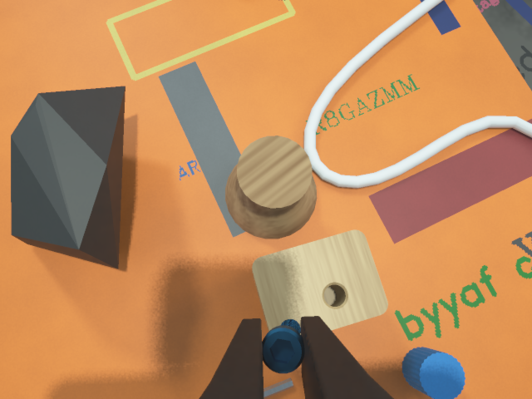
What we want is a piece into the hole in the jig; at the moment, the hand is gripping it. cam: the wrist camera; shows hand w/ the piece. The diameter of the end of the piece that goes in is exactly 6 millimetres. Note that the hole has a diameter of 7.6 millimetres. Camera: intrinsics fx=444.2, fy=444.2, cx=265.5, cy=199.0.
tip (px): [290, 329]
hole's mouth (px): [335, 295]
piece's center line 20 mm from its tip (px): [285, 341]
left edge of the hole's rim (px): [324, 295]
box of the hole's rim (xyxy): [324, 284, 346, 306]
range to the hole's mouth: 16.0 cm
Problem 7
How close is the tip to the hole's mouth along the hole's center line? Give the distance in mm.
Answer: Can't tell exactly from nearly end-on: probably 24 to 41 mm. A look from the side would settle it.
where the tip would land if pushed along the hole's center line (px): [283, 324]
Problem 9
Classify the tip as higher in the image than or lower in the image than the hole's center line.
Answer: lower
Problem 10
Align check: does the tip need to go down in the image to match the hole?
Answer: no
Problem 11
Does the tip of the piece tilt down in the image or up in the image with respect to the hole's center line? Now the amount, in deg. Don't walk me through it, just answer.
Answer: 4 deg up
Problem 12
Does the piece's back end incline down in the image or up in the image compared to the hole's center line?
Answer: down
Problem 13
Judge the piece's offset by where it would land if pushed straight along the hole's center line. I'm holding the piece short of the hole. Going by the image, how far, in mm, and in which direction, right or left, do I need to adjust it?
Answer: 18.0 mm, right
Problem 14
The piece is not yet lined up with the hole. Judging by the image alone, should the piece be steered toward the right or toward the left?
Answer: Toward the right
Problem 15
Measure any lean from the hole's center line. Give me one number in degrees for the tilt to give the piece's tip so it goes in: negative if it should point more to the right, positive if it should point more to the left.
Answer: +8°
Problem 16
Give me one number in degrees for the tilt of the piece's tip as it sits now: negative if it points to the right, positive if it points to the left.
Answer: -8°
